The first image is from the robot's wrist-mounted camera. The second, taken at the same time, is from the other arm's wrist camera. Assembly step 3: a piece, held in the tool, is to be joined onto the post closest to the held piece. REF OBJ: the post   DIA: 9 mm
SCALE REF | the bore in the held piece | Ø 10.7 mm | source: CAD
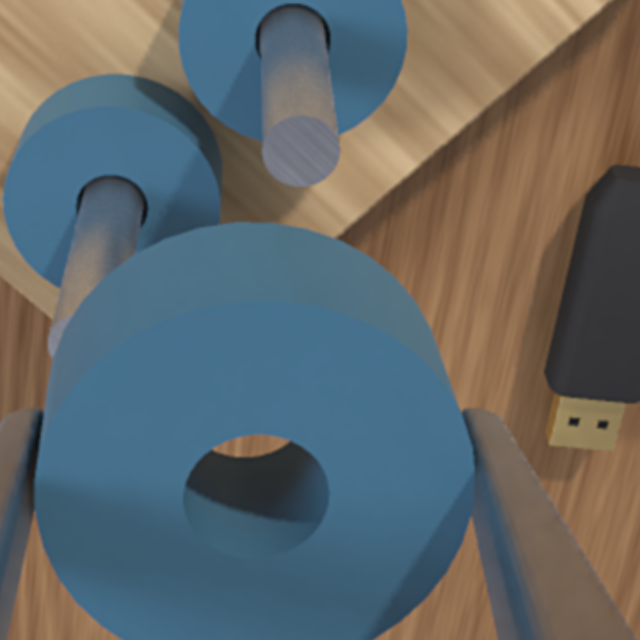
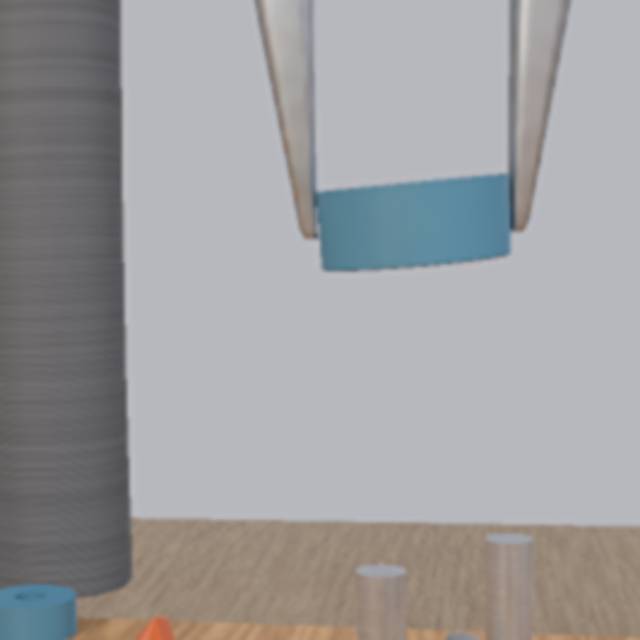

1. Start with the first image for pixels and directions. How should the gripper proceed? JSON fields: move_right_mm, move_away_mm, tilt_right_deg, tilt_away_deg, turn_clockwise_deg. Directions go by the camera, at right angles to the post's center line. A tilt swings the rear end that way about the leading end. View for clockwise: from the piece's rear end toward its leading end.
{"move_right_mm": 6.1, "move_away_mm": 2.0, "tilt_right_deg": -3, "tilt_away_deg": 2, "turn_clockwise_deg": 0}
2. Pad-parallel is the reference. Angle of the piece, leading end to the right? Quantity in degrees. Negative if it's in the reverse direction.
-3
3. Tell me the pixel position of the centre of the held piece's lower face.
[246, 401]
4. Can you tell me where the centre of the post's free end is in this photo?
[301, 151]
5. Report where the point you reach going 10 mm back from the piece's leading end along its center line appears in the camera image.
[253, 470]
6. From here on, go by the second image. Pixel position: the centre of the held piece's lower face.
[415, 262]
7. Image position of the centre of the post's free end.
[381, 570]
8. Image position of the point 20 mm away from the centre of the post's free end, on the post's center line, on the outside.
[380, 460]
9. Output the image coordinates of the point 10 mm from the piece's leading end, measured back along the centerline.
[411, 203]
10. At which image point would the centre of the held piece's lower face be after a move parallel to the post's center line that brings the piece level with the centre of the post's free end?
[416, 572]
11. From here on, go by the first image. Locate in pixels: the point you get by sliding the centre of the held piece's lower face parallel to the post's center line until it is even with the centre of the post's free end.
[248, 137]
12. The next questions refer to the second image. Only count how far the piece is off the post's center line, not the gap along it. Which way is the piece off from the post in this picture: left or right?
right
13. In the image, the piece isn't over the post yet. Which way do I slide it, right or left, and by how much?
Left, 6.2 mm
